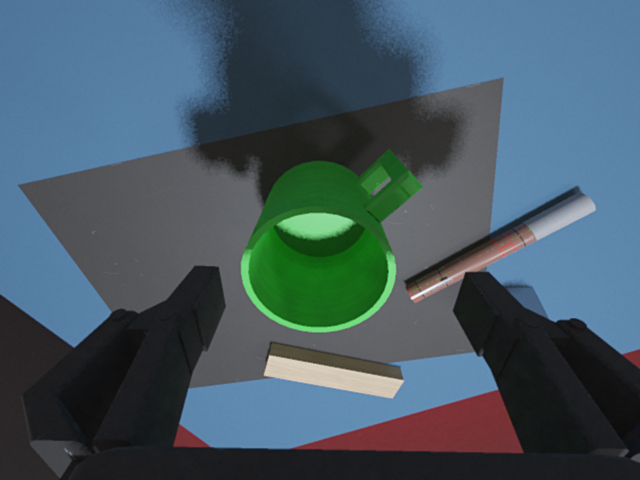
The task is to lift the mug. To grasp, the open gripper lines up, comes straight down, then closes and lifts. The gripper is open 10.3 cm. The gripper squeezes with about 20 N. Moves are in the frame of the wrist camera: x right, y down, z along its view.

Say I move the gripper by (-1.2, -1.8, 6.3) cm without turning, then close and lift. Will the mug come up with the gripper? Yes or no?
Yes

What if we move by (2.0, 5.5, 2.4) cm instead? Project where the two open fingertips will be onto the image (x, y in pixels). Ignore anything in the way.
(277, 386) and (475, 389)

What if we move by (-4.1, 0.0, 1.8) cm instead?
(151, 281) and (358, 285)

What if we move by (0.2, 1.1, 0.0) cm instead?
(226, 312) and (462, 317)
